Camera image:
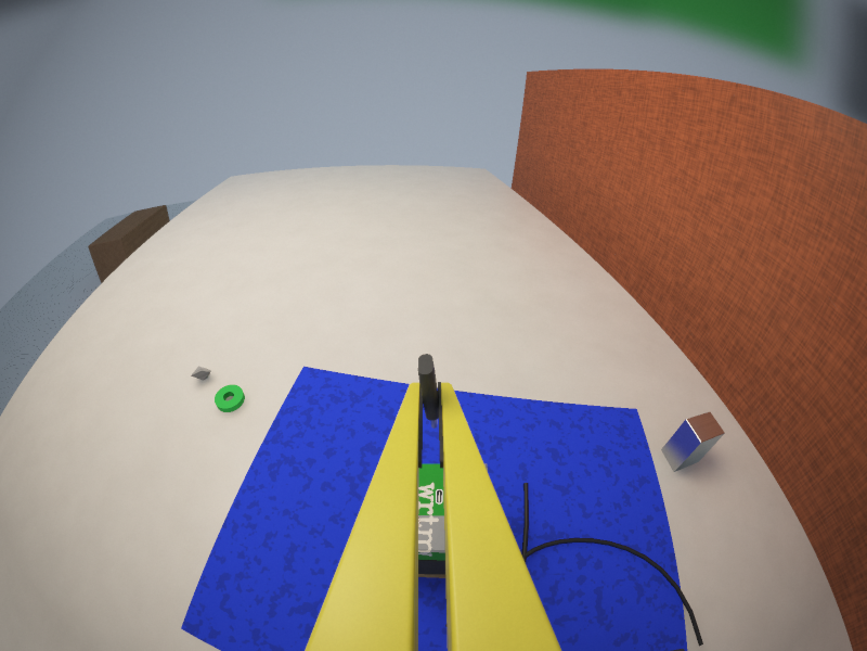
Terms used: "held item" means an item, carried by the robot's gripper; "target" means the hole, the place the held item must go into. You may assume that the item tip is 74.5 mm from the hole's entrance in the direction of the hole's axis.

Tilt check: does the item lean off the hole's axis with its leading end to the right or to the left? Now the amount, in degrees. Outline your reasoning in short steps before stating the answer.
Leading end at (434, 420)
30 mm back along its center line: (426, 369)
If it were straight, that would be at (432, 369)
The difference has a component of 6.6 px to the left
At about 2.8 px/mm, that's 6.6 / 2.8 = 2.4 mm
Its back end leans asin(2.4 / 30) = 5° that way, so its leading end points to the right
=> 5° right

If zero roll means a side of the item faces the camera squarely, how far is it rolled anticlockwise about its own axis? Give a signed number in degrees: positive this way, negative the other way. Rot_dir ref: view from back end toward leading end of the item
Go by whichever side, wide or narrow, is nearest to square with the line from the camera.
-6

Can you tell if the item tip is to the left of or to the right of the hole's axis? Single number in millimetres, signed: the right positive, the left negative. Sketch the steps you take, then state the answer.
Leading end at (434, 420), hole at (439, 496)
Gap along the axis ≈ 74.5 mm
Pushed straight in, it lands at (436, 496)
Its miss has a component of 2.7 px to the left
Scale that way ≈ 1.72 px/mm
Offset = 2.7 / 1.72 = 1.6 mm
=> -1.6

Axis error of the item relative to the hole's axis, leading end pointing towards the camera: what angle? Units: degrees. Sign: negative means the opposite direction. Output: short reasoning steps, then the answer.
If it were straight, the item would be seen about 37° from end-on
It's seen about 38° from end-on
Its back end leans 38 - 37 = 1° further from the camera, so its leading end points nearer to the camera
=> 1
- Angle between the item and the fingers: 90°
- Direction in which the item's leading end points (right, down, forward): [0.09, 0.80, 0.59]
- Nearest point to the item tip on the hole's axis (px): (438, 421)
